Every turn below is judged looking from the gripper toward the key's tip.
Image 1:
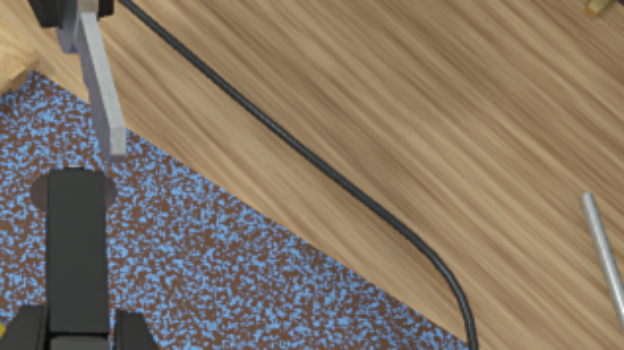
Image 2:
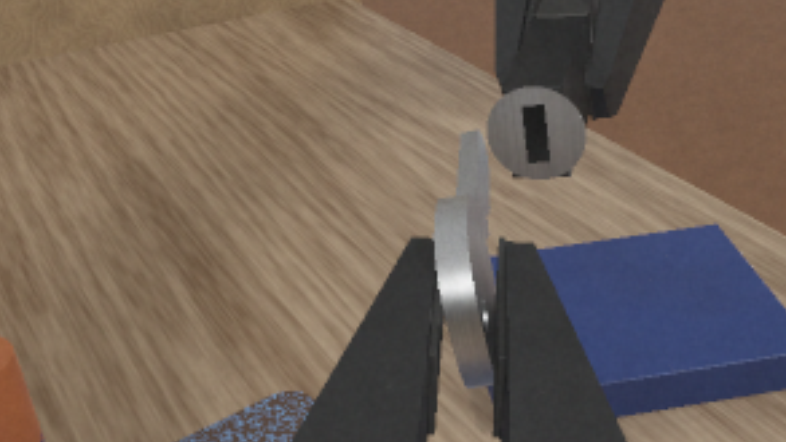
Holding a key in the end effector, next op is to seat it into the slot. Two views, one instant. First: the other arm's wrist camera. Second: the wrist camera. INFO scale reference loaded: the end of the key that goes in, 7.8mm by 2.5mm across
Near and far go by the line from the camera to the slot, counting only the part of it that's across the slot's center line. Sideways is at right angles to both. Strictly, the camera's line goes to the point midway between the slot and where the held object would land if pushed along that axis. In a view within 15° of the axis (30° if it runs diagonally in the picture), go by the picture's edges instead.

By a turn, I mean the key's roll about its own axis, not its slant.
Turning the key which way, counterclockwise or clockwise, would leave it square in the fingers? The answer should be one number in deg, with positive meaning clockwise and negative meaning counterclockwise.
14
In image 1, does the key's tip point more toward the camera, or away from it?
Toward
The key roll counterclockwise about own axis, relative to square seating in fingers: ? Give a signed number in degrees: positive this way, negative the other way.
14
